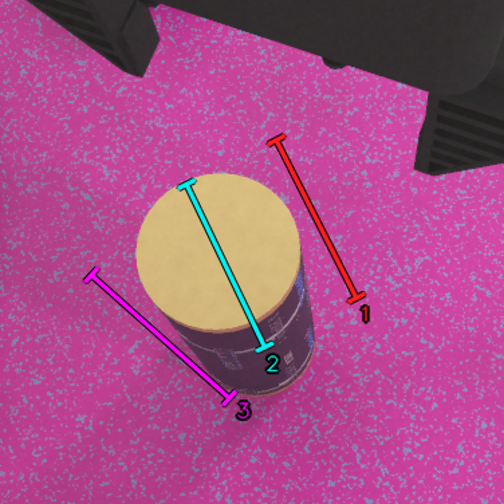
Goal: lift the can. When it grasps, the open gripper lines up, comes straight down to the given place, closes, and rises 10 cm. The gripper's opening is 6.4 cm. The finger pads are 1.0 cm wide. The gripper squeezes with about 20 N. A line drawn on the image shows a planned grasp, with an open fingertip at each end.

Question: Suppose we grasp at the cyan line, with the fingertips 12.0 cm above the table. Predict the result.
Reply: It's held firmly, and lifts cleanly.
